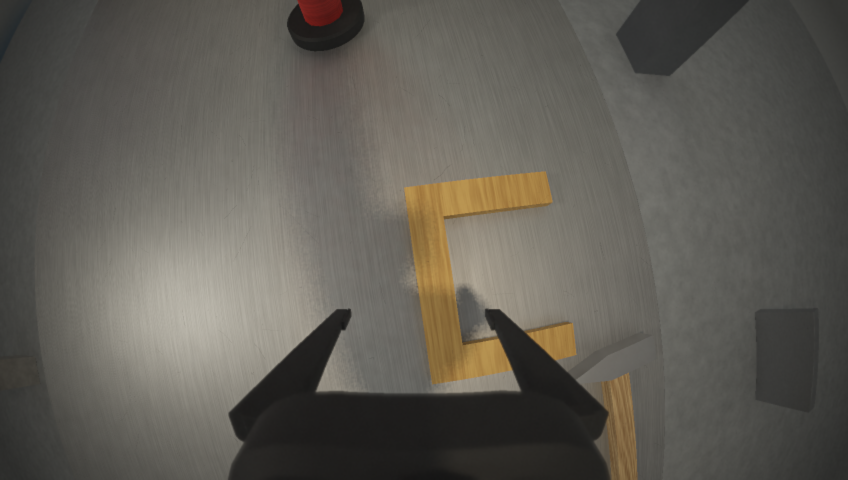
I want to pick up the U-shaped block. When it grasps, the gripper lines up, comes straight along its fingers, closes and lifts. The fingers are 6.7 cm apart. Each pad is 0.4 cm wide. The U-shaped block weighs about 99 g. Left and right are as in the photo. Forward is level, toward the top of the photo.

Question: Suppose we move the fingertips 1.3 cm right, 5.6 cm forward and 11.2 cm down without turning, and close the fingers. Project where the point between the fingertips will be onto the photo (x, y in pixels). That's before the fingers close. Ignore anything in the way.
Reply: [434, 236]

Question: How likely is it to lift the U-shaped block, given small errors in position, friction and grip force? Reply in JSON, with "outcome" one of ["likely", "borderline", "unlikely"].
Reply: {"outcome": "borderline"}

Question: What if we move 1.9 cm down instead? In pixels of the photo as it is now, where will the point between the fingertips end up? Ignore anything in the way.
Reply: [418, 310]

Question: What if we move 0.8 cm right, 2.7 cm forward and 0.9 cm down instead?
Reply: [433, 261]

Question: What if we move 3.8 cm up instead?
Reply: [418, 319]

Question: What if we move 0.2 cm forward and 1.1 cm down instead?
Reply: [418, 307]

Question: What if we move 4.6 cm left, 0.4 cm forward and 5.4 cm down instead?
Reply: [348, 301]

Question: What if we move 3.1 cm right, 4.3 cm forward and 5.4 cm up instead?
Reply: [505, 202]

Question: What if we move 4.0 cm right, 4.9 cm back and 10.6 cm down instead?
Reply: [467, 362]
